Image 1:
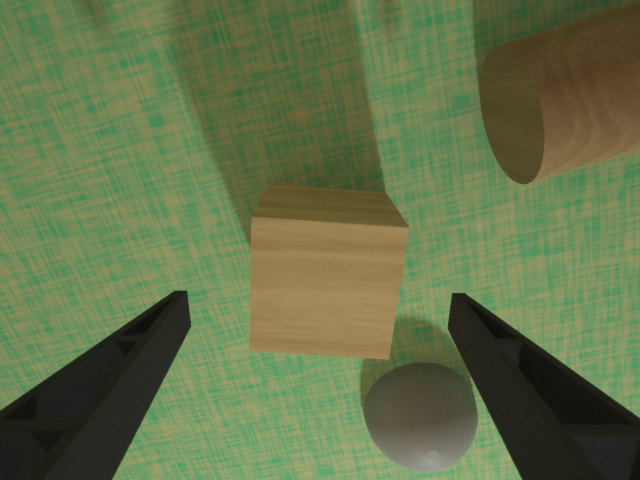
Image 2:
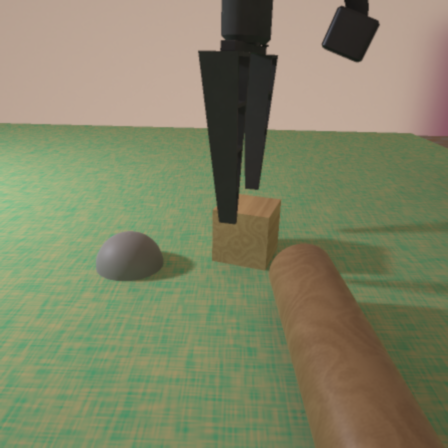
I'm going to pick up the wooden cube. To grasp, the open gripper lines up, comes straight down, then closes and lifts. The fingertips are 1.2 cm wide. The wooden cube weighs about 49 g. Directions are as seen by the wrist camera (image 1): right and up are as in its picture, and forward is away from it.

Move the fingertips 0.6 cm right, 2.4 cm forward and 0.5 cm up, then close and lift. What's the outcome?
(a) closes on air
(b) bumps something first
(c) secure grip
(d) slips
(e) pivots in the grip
c
